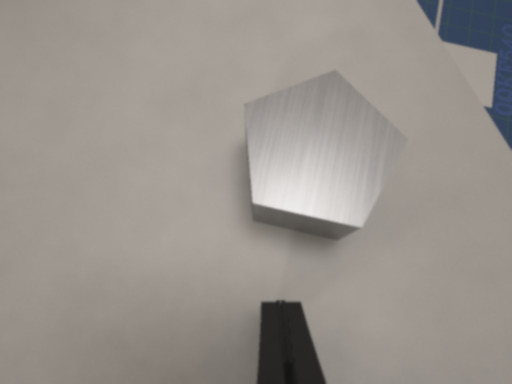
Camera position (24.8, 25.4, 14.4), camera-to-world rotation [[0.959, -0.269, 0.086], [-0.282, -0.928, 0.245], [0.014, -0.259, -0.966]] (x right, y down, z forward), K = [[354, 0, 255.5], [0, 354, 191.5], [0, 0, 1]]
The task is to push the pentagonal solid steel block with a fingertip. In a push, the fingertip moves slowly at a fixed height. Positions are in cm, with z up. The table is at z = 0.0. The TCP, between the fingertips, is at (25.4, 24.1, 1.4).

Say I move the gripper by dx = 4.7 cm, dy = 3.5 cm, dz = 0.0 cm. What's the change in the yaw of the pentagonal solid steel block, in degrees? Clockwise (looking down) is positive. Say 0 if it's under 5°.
-40
